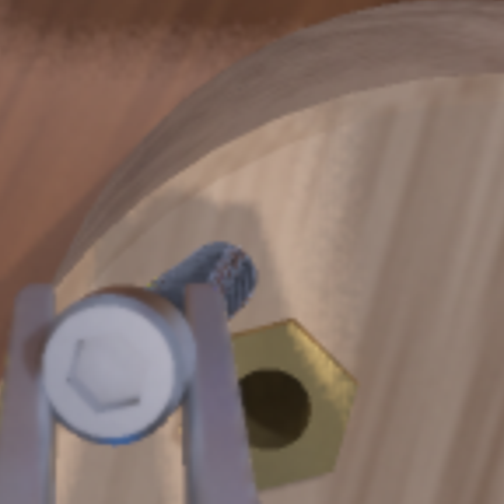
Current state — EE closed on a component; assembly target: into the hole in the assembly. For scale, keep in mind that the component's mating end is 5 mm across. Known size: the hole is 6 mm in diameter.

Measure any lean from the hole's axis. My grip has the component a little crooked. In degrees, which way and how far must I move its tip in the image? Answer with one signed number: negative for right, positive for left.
6°
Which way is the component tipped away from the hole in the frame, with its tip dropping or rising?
dropping
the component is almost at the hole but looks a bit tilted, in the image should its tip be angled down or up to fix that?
its tip should be angled up.
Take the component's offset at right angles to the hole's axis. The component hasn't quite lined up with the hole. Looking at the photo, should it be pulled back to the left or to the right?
It should be pulled back to the right.
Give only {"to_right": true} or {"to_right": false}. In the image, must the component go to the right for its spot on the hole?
{"to_right": true}
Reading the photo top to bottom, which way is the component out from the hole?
Toward the top
